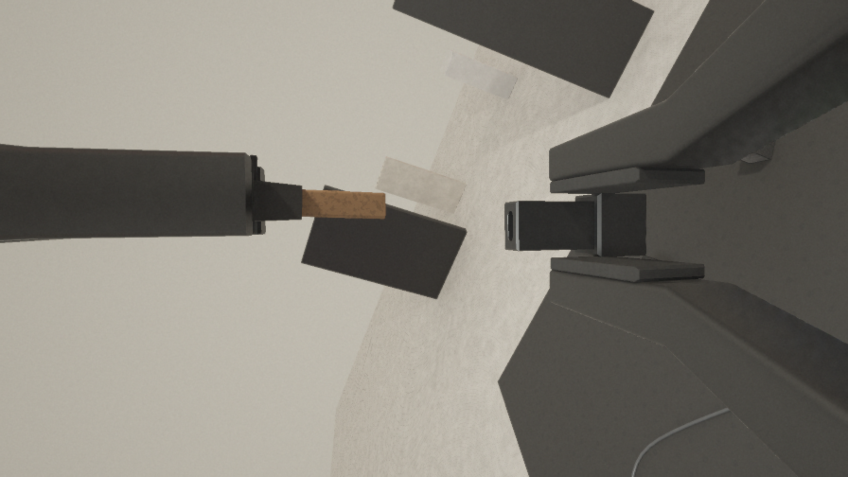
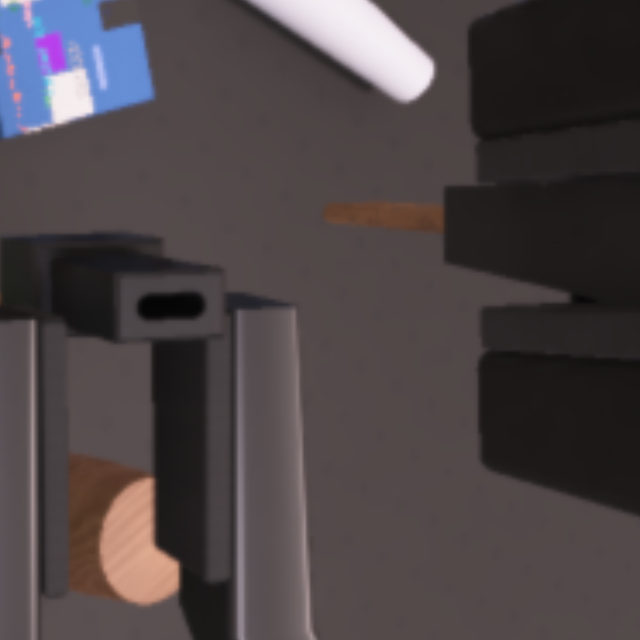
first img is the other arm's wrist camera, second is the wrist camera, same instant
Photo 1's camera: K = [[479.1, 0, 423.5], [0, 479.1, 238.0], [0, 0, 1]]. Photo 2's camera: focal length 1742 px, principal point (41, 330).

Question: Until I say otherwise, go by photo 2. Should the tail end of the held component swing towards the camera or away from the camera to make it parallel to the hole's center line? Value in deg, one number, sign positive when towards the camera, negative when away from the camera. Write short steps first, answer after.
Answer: Tip at (355, 211)
20 mm back along its center line: (527, 226)
If it were straight, that would be at (517, 226)
The difference has a component of 9.5 px away from the camera
At about 14.98 px/mm, that's 9.5 / 14.98 = 0.6 mm
Its tail end leans asin(0.6 / 20) = 2° that way, so its tip points towards the camera
Final answer: 2
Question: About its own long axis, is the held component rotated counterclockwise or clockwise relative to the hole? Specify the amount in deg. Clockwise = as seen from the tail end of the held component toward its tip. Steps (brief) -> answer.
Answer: Across its tip, its midline runs from (355, 221) to (355, 202)
Matched to the hole, that would run from (355, 221) to (355, 202)
So it's rolled about 0°
Final answer: 0°
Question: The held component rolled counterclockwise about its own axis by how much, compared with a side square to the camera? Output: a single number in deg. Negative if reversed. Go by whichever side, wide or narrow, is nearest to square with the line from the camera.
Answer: 6
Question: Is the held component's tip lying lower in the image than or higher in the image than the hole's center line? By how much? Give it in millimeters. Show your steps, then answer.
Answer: Tip at (355, 211), hole at (171, 306)
Gap along the axis ≈ 23.3 mm
Pushed straight in, it lands at (220, 200)
Its miss has a component of 112.4 px up in the image
Scale that way ≈ 12.32 px/mm
Offset = 112.4 / 12.32 = 9.1 mm
Final answer: higher, 9.1 mm
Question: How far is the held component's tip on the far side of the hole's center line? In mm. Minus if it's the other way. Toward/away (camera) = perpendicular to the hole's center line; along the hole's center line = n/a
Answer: 2.6
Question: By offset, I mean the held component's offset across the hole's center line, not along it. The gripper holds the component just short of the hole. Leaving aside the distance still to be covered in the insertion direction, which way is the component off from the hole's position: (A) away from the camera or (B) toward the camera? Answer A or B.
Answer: A
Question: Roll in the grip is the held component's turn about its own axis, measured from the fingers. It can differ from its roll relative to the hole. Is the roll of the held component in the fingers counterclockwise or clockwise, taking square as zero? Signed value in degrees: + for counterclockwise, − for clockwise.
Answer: 0
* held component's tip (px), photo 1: (385, 205)
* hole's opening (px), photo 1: (510, 226)
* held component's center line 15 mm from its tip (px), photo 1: (308, 203)
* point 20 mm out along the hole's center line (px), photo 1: (411, 227)
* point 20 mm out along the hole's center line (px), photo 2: (277, 332)
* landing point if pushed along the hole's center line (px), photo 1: (492, 206)
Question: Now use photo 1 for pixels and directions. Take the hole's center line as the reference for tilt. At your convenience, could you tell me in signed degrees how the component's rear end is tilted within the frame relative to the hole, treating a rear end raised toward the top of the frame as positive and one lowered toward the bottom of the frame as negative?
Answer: +2°
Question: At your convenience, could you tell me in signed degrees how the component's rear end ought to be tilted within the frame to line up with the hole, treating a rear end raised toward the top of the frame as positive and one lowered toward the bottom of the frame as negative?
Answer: -2°
